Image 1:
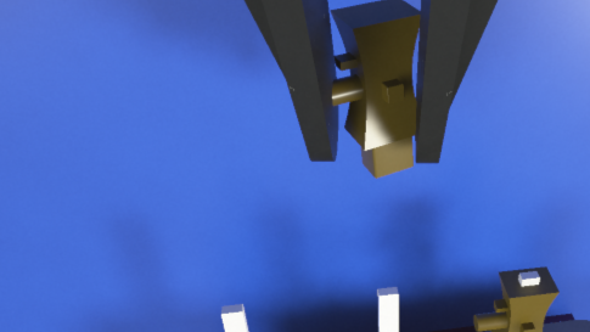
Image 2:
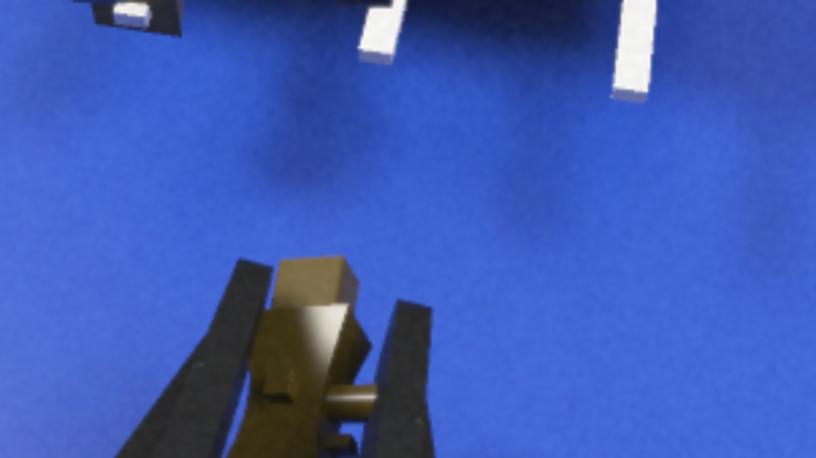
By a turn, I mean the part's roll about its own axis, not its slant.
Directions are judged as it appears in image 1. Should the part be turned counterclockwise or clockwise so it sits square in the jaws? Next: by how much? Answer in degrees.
Clockwise, 27°
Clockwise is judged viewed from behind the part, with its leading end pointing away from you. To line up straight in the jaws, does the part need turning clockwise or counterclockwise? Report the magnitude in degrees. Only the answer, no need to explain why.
Clockwise, 27°
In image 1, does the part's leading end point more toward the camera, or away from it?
Away
